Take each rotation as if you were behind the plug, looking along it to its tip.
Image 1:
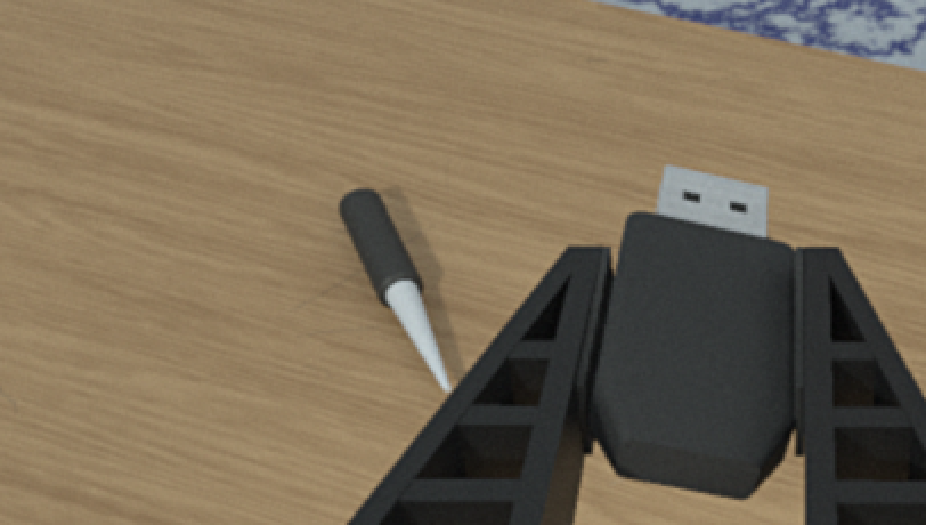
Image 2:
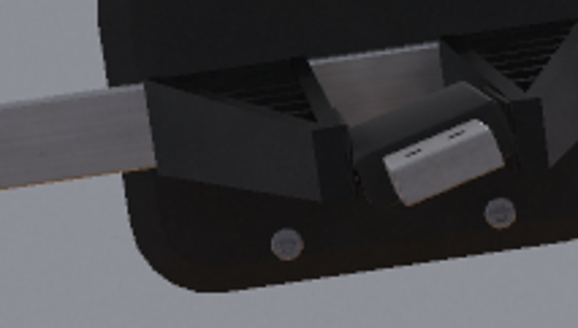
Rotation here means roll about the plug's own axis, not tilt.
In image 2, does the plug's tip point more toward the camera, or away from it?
Toward

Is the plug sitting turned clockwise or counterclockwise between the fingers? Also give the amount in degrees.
14.7 degrees clockwise
